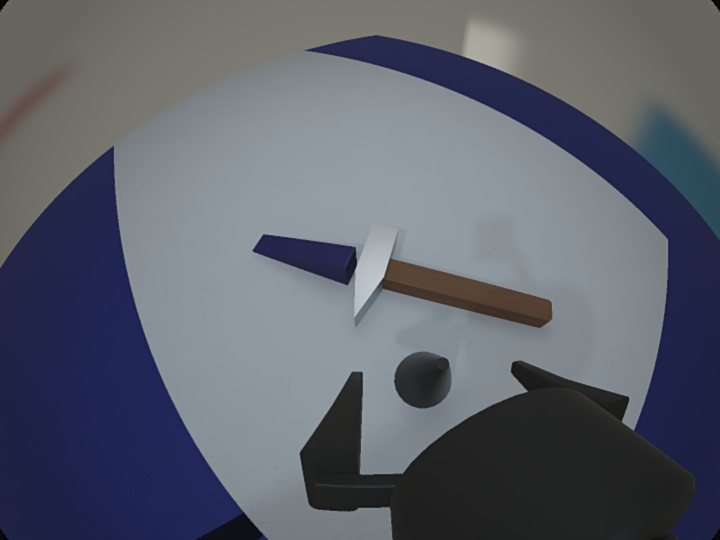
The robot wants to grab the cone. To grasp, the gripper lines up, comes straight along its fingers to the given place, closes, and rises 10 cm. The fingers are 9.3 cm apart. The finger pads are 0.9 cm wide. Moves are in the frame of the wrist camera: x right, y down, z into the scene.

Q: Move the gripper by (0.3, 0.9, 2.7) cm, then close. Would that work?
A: Yes.

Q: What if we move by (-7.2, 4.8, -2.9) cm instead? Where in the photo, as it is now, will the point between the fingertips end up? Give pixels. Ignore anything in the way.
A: (315, 472)

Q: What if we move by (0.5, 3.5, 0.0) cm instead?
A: (444, 424)

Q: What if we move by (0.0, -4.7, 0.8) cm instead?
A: (442, 294)

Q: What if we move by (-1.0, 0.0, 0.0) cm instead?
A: (425, 375)

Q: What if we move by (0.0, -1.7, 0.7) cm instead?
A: (440, 344)

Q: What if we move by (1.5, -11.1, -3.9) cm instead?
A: (497, 163)

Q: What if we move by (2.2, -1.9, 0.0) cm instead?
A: (478, 342)

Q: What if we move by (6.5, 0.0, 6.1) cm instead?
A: (493, 342)
